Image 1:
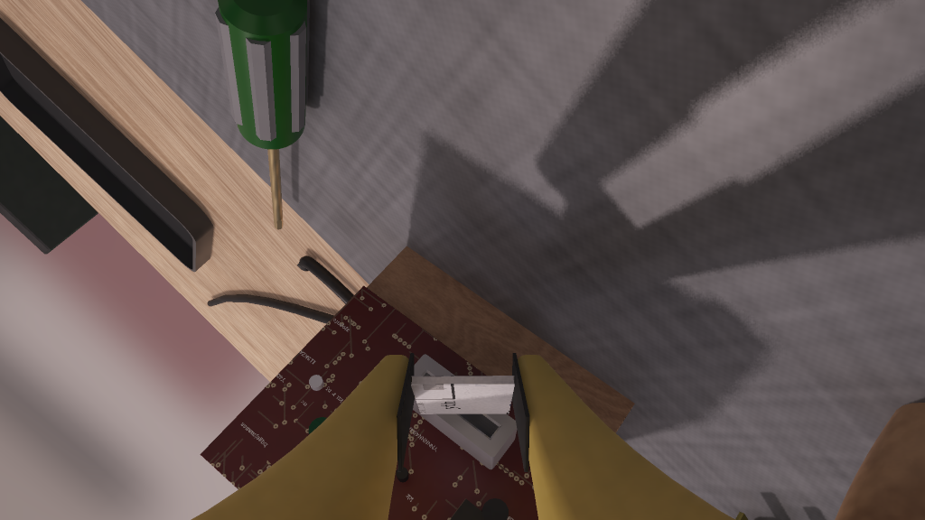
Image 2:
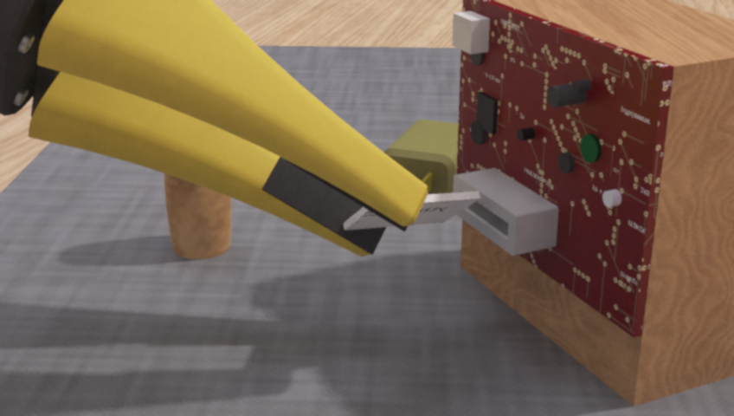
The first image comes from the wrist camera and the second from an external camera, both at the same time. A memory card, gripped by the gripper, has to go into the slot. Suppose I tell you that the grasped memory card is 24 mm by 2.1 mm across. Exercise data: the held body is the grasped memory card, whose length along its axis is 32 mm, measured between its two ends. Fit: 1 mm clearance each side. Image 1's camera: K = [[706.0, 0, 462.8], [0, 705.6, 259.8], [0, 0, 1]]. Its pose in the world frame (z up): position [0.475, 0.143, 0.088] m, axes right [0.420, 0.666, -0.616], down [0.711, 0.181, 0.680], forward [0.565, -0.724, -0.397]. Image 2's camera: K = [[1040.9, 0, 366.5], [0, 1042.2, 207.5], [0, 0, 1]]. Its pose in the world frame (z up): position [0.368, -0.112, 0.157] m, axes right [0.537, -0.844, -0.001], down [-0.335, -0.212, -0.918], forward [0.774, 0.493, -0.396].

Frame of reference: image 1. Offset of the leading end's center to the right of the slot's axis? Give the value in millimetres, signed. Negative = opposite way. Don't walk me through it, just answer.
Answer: 2.0

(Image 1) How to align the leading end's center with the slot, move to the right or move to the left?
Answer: left

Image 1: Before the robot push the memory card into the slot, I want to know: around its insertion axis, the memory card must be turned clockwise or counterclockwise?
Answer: Clockwise

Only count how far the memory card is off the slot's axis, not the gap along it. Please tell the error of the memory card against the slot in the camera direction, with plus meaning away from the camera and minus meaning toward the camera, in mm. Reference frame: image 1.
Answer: -3.5 mm

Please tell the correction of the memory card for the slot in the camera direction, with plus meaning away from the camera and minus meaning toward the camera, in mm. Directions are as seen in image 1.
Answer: +3.5 mm

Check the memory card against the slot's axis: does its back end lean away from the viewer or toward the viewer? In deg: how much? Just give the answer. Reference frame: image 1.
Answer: toward, 6°

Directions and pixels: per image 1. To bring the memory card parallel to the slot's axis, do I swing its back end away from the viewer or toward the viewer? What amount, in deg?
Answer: away, 6°
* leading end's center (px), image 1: (464, 410)
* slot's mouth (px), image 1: (457, 403)
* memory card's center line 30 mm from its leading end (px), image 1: (462, 382)
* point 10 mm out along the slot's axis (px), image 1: (457, 391)
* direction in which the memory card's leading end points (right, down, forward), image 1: [0.02, 0.41, 0.91]
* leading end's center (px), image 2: (461, 207)
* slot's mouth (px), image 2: (482, 213)
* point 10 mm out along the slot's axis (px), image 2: (451, 219)
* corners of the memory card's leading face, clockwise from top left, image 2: (443, 215), (479, 191), (481, 198), (444, 222)
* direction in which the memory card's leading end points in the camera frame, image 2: [0.92, -0.07, 0.38]
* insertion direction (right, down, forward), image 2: [0.90, -0.17, 0.39]
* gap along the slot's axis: 4.8 mm
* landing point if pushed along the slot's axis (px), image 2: (476, 204)
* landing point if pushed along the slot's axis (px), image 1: (464, 415)

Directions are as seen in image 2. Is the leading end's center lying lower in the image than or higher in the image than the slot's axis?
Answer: higher

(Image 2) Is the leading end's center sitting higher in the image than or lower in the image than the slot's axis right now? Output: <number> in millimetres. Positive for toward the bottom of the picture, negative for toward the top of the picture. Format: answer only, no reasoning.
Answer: -3.0

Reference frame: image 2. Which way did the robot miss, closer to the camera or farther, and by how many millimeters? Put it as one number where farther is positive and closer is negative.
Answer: +2.7 mm

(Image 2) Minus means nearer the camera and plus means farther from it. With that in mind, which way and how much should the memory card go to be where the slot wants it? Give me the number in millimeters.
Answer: -2.7 mm
